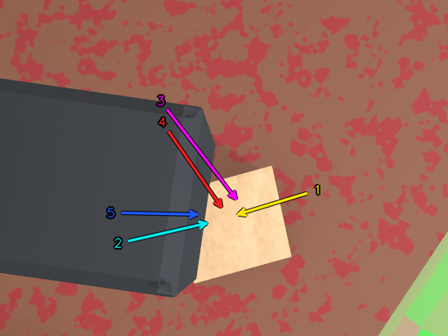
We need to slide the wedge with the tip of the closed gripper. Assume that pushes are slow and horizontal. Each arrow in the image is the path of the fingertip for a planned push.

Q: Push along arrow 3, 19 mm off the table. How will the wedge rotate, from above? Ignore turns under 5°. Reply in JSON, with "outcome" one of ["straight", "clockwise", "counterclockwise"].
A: {"outcome": "clockwise"}
